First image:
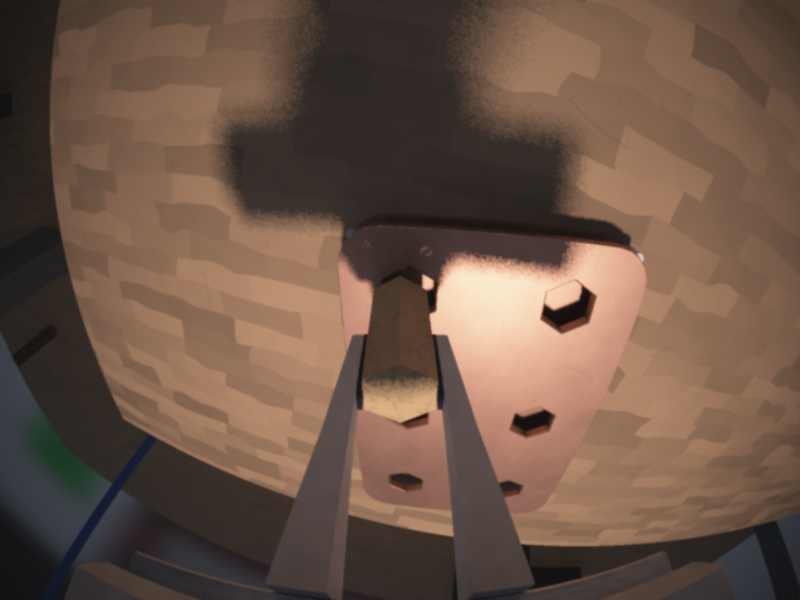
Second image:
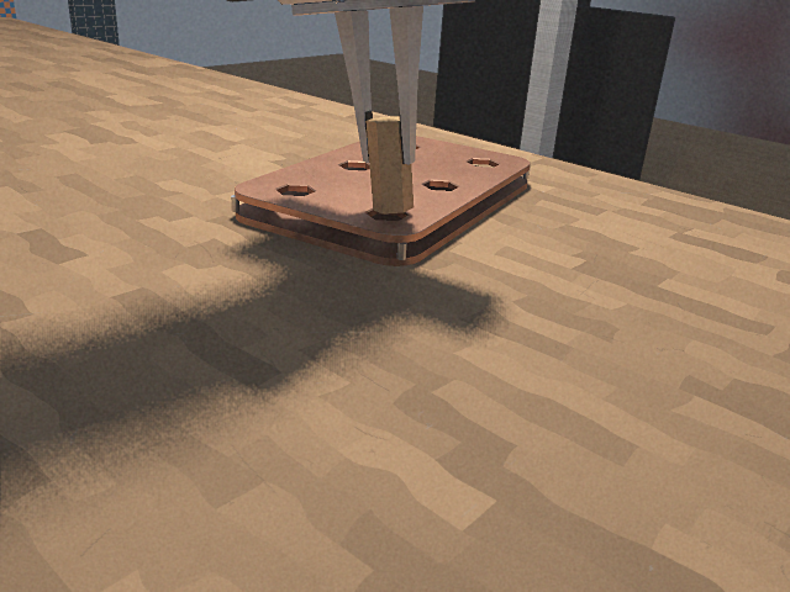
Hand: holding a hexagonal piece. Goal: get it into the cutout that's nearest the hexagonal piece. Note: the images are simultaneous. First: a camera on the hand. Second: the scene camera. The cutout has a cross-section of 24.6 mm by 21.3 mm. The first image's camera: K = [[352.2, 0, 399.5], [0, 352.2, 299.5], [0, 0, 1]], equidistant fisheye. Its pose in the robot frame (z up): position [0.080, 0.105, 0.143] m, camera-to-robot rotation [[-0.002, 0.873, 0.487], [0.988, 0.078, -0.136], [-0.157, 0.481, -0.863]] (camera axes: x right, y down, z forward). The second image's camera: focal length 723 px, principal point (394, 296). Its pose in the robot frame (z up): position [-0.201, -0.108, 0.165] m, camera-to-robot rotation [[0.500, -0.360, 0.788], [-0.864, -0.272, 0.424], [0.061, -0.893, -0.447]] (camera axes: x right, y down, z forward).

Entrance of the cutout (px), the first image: (409, 295)
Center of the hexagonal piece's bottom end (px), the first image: (400, 302)
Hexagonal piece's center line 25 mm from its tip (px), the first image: (400, 340)
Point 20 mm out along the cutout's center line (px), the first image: (401, 321)
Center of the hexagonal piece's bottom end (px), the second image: (393, 208)
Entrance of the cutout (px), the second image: (386, 213)
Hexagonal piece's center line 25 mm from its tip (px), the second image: (390, 166)
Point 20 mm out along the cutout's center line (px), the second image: (388, 180)
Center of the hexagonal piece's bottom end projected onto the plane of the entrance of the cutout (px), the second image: (393, 213)
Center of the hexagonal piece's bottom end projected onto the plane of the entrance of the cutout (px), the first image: (401, 298)
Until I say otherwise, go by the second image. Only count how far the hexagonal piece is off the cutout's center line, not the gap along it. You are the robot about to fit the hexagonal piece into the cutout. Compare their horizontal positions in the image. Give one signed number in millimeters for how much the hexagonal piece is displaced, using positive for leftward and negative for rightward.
-3.8 mm
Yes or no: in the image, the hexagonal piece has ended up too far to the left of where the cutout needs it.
No
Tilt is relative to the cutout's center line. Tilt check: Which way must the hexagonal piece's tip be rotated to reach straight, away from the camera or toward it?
The tip must be rotated 5° away from the camera.
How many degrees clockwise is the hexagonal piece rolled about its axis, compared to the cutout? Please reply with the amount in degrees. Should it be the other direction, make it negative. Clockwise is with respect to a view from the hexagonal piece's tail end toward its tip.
0
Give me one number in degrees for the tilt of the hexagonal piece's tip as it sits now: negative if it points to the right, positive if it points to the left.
-7°
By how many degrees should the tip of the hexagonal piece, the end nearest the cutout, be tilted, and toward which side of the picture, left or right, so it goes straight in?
7° to the left
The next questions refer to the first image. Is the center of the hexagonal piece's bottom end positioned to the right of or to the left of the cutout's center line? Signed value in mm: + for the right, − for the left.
-2.7
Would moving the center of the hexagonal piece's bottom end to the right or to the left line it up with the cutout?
Right
